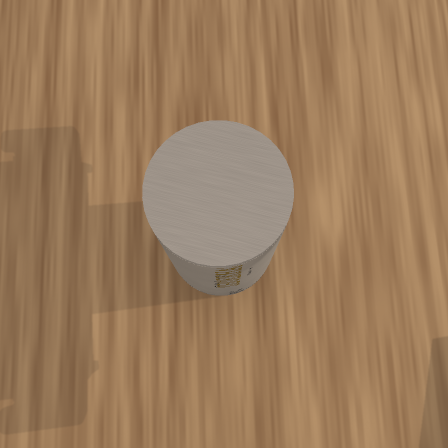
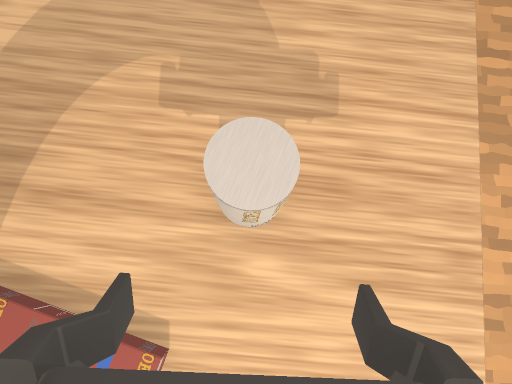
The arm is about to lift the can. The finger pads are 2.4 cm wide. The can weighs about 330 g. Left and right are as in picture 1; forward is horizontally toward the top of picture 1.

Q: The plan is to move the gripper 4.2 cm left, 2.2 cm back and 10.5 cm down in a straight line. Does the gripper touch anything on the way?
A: No.
